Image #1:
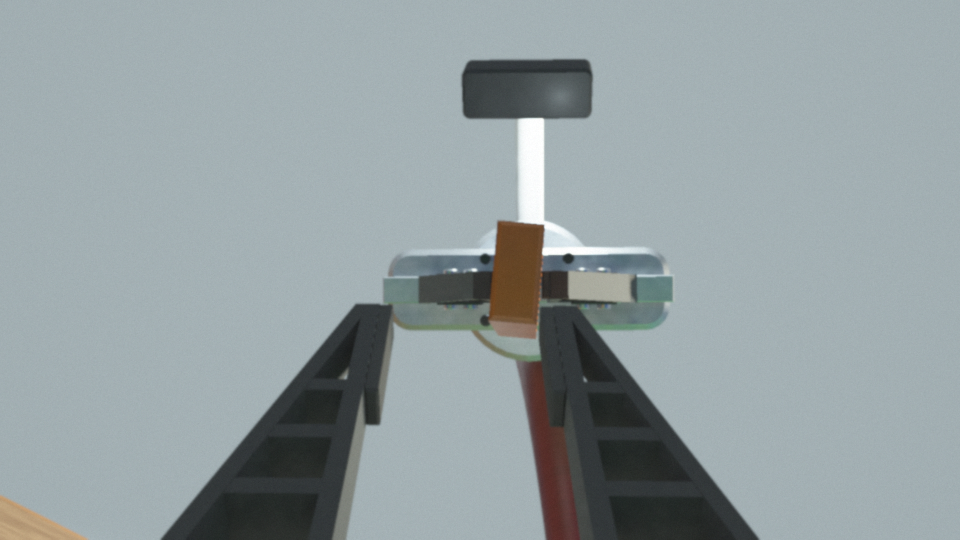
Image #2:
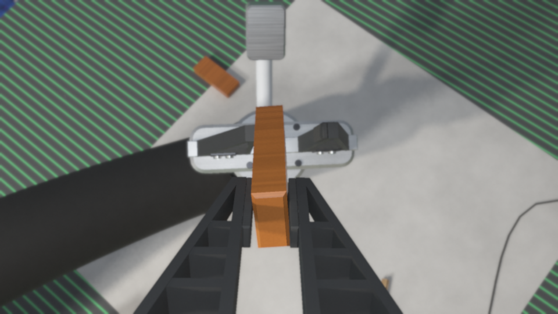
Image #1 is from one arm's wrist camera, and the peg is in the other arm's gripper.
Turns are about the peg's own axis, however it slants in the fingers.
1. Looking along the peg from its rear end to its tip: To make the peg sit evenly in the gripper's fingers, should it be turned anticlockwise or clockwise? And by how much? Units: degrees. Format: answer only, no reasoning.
clockwise, 5°
